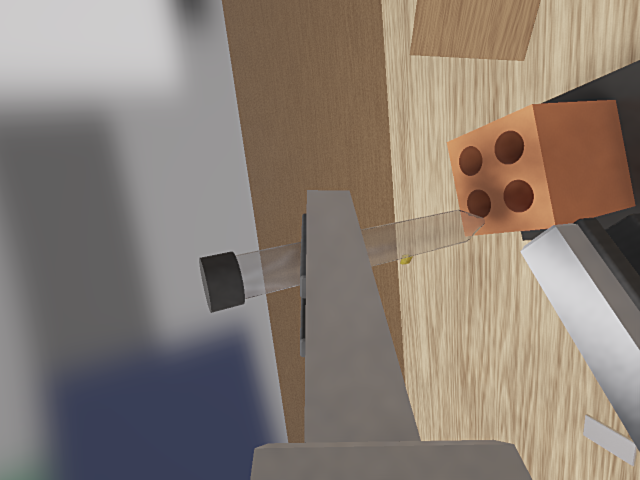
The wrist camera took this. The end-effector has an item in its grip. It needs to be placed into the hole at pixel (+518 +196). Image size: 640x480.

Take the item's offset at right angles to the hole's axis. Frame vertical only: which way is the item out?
Toward the bottom
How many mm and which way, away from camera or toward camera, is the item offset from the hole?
4.3 mm away from the camera.
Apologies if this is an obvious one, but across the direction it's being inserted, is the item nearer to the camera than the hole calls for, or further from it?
further
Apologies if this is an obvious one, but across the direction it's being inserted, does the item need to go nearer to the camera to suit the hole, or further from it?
nearer
